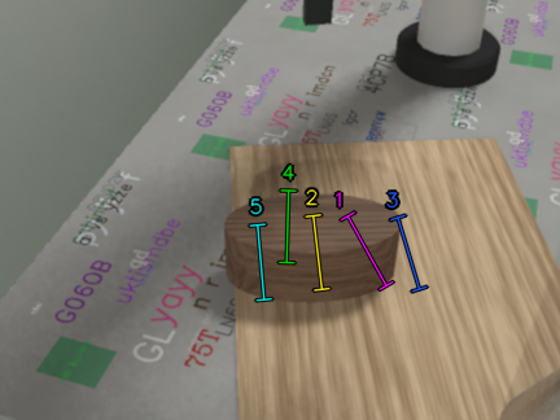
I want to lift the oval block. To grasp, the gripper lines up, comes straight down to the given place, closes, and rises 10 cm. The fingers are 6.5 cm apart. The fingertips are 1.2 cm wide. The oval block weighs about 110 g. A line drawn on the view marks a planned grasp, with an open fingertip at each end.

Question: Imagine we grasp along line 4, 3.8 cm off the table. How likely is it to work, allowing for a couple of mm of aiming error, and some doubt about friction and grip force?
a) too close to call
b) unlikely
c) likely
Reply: c
